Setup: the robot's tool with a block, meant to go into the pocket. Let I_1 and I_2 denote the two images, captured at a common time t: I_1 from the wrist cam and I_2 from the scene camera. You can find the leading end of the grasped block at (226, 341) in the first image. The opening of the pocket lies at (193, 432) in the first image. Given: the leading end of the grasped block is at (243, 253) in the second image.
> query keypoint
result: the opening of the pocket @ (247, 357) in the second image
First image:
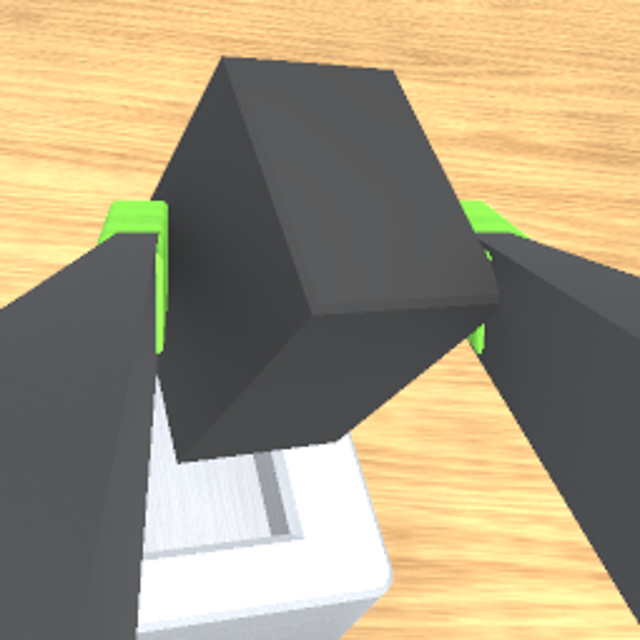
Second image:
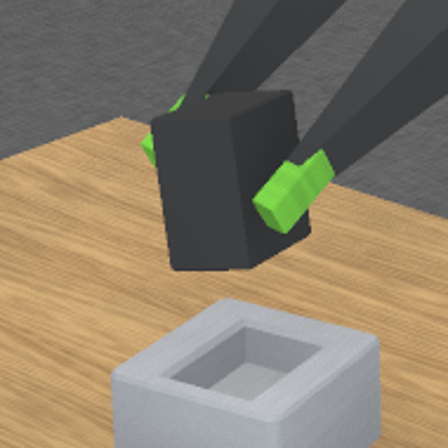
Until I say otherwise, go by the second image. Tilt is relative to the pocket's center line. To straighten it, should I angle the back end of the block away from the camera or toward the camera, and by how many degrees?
Toward the camera, 10.4 degrees
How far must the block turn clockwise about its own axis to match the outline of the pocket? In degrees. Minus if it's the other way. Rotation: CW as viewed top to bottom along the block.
5.3
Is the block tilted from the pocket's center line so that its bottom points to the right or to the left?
right
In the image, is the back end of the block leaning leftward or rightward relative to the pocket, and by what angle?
Leftward, 5.9°
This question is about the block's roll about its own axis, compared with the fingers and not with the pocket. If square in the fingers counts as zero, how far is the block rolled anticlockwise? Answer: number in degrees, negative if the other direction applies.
14.1
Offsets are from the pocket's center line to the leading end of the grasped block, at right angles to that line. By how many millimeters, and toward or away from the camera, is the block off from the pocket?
0.9 mm away from the camera.
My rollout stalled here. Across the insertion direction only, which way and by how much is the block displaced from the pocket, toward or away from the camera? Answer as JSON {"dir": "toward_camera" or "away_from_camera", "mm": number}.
{"dir": "away_from_camera", "mm": 0.9}
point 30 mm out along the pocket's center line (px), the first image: (216, 356)
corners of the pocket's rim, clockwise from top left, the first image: (106, 347), (246, 336), (292, 530), (128, 551)
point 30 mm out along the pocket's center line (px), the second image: (244, 271)
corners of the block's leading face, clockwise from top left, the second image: (175, 270), (237, 237), (308, 236), (249, 270)
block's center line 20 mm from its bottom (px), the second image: (234, 191)
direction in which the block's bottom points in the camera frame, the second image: [0.11, 0.98, 0.14]
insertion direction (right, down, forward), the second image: [-0.02, 0.95, 0.30]
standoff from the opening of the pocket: 36.1 mm
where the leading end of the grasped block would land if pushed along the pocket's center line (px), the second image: (246, 356)
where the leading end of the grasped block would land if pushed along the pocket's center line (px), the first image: (197, 435)
